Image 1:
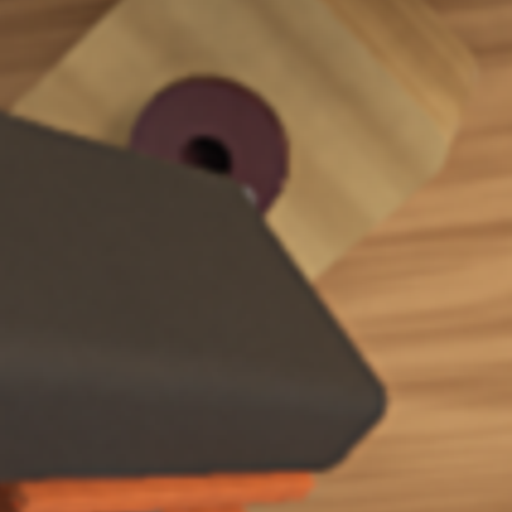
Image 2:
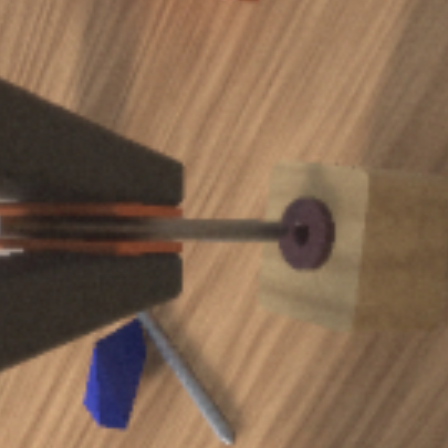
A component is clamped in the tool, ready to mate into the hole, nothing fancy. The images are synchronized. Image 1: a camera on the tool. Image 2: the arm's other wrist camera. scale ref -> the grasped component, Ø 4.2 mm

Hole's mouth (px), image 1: [206, 160]
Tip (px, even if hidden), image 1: [235, 193]
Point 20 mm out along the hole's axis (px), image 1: [142, 247]
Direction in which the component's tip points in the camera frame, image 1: [0.02, -0.50, 0.86]
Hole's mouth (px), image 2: [301, 234]
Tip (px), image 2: [287, 231]
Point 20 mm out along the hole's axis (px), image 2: [215, 229]
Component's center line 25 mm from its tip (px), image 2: [173, 229]
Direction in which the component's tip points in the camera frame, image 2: [0.89, 0.01, 0.46]
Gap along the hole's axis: 0.2 mm
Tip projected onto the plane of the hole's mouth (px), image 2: [288, 231]
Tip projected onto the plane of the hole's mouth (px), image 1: [236, 192]

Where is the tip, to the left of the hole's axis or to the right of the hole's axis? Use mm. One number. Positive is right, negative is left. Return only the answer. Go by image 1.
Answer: 2.5

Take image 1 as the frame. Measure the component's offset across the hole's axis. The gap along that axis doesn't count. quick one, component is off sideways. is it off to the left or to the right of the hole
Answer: to the right

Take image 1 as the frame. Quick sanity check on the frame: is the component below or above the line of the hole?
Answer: Below

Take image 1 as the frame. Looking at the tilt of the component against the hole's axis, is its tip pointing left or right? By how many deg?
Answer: Can't tell exactly from this view: somewhere between 32 degrees left and 13 degrees right. A closer look or another angle would help.

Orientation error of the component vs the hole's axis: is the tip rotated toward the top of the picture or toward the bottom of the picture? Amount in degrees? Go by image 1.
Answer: Hard to tell from this view: probably between 28 degrees up and 17 degrees down. I'd look again from closer, or from another side.

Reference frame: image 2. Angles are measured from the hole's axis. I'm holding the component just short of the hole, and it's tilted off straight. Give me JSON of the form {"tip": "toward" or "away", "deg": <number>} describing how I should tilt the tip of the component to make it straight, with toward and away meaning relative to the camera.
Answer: {"tip": "away", "deg": 6}

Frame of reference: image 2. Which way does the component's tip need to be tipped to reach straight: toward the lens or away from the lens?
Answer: Away from the lens, by 6°.

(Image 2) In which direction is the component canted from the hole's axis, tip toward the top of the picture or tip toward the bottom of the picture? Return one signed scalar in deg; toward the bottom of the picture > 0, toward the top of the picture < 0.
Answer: -2

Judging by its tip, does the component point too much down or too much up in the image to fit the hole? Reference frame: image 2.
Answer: up

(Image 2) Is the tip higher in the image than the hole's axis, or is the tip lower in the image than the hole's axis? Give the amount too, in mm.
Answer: 0.4 mm higher
